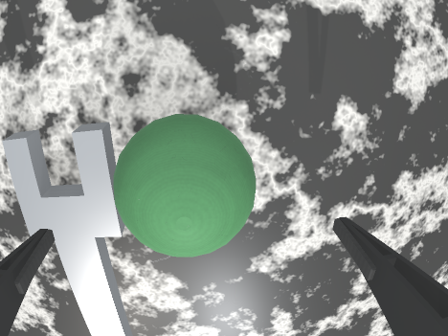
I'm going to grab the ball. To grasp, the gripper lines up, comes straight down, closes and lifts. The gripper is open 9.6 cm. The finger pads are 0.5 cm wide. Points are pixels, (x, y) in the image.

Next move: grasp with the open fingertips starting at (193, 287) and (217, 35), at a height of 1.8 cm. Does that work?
Yes.
